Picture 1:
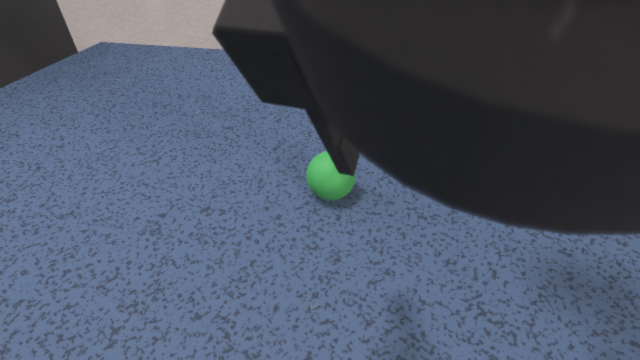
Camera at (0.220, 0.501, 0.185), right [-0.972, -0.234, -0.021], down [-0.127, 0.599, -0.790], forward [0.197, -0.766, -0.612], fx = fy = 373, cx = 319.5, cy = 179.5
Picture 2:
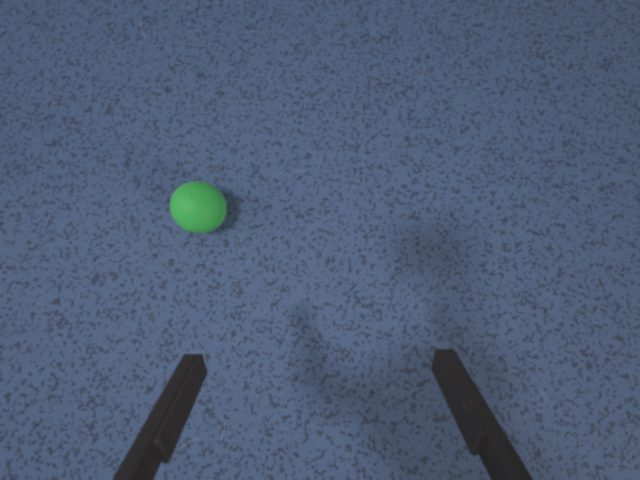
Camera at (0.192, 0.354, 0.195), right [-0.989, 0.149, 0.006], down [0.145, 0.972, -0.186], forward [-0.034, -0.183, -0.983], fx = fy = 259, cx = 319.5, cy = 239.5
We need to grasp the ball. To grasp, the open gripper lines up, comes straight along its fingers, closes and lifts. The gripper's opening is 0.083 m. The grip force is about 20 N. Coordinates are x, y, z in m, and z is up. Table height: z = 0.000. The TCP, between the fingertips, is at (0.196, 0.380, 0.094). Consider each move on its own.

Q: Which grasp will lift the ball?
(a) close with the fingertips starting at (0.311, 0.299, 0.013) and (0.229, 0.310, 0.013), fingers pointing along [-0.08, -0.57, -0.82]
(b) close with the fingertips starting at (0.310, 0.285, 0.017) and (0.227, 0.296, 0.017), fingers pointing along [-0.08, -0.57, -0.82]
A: (b)
